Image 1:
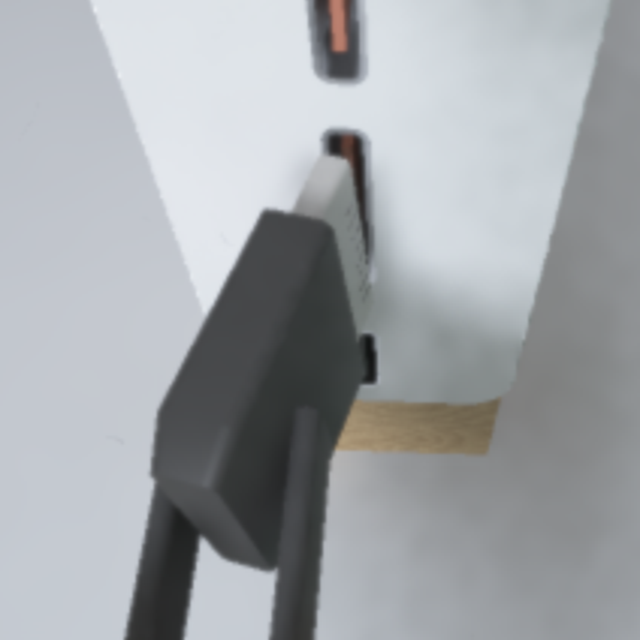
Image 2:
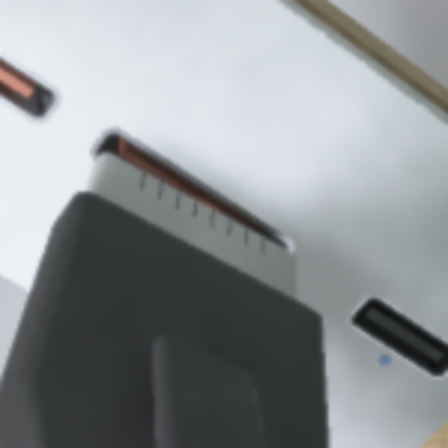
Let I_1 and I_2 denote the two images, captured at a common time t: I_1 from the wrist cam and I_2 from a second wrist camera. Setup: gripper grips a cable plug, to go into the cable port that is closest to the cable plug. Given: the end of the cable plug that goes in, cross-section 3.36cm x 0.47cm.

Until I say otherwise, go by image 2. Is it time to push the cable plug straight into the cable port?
Not yet. Swing the cable plug's rear end 10.1 deg to the right and 11.9 deg nearer to the camera, pivoting on its leading end. Roll it 4.4 deg clockwise, as seen from its rear end. Then guide it straight in.
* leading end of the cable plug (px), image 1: (349, 237)
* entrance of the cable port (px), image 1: (351, 216)
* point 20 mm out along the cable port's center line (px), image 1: (341, 326)
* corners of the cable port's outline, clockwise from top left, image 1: (326, 131), (363, 134), (370, 283), (341, 281)
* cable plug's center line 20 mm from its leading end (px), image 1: (300, 345)
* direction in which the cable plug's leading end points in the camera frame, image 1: [0.27, -0.85, 0.46]
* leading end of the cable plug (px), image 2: (196, 214)
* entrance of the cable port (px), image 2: (194, 201)
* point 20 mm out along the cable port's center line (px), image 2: (205, 272)
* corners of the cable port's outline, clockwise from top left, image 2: (111, 129), (291, 246), (271, 269), (92, 154)
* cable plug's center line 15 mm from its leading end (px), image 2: (187, 288)
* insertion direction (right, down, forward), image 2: [0.00, -0.37, 0.93]
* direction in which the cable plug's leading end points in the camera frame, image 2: [0.14, -0.57, 0.81]
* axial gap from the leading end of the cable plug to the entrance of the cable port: 4.1 mm
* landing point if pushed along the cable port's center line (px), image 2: (194, 201)
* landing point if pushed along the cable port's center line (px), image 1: (351, 216)
